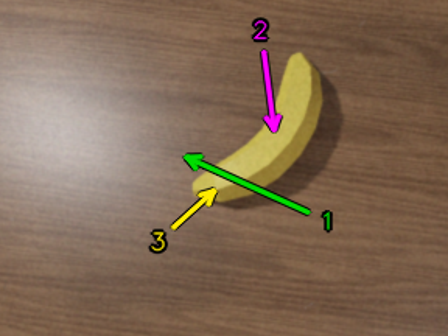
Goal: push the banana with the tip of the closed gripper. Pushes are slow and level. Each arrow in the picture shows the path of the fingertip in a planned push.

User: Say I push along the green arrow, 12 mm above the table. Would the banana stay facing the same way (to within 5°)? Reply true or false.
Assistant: false
